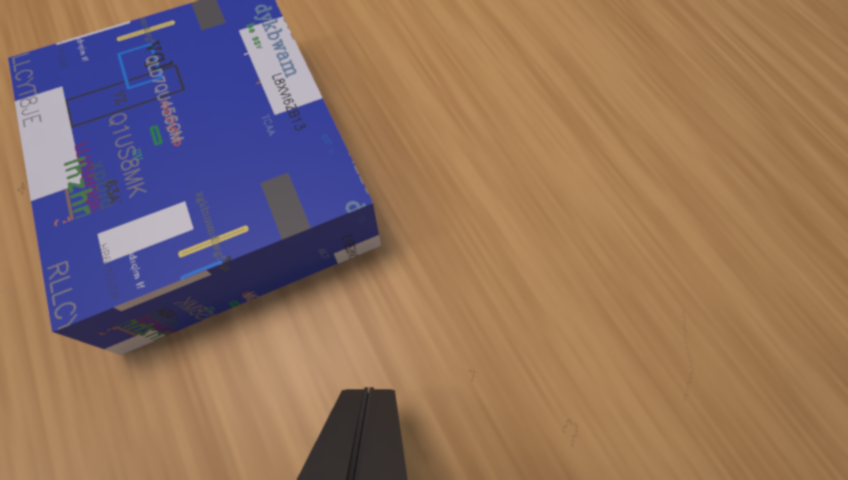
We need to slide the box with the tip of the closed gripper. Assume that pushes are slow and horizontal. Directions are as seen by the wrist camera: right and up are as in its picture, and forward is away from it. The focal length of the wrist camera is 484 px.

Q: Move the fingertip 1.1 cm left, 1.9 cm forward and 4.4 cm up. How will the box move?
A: It slides, and turns counterclockwise by about 10° (seen from above).

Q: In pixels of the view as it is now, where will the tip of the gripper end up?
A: [331, 187]

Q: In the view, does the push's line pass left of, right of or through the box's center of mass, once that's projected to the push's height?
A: Right of it
